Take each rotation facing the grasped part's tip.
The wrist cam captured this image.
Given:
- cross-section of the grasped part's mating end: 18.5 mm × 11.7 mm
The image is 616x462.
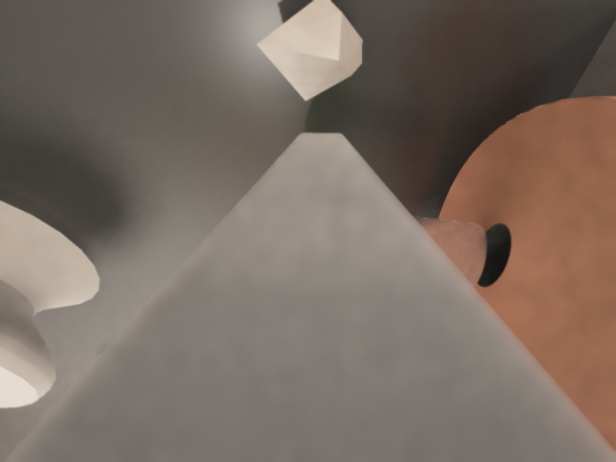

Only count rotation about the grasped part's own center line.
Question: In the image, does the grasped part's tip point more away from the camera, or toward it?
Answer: Away

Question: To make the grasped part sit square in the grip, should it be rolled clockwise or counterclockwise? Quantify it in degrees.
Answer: 25° counterclockwise
